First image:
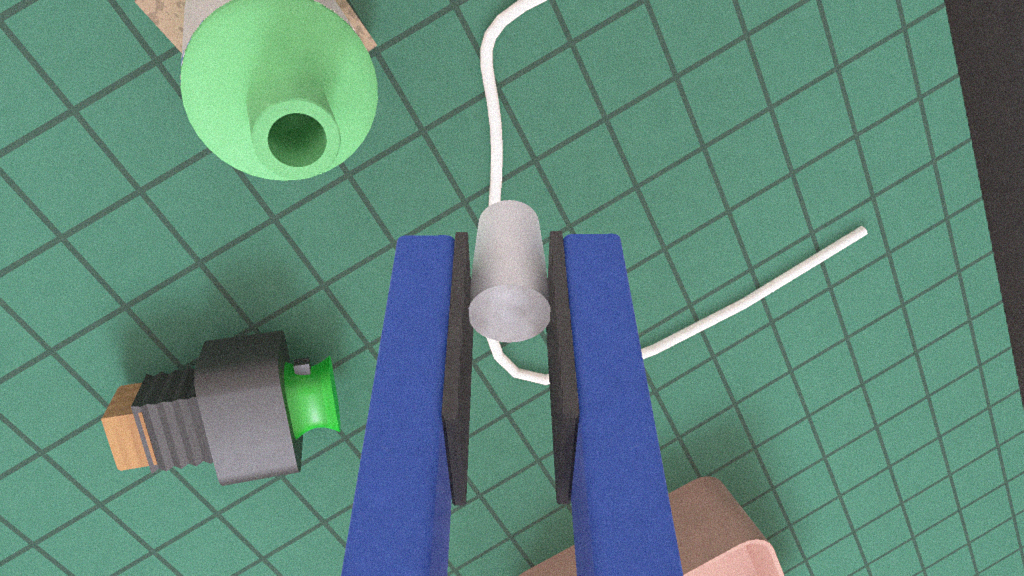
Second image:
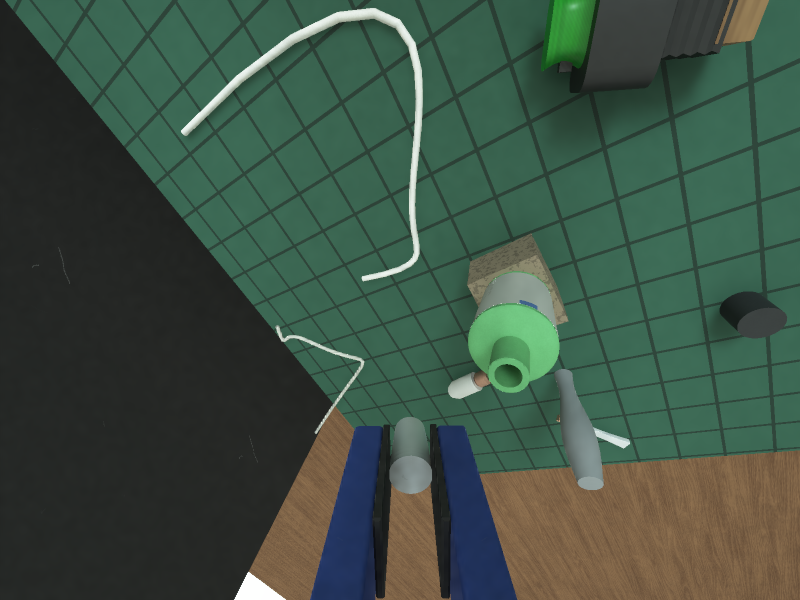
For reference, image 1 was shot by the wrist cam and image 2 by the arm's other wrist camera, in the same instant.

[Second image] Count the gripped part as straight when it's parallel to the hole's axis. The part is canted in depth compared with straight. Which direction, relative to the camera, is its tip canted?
Away from the camera
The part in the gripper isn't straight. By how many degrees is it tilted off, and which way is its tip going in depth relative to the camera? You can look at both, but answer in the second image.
13°, tip away from the camera
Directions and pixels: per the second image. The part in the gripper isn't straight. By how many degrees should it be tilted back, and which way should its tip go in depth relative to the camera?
13°, tip toward the camera
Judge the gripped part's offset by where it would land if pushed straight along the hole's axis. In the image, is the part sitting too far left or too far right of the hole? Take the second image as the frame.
Left
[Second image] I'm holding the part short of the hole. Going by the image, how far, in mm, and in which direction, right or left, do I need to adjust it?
30.9 mm, right
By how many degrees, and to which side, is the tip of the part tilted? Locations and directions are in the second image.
17° to the left
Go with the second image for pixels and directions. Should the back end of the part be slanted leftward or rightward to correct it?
It should be slanted leftward.
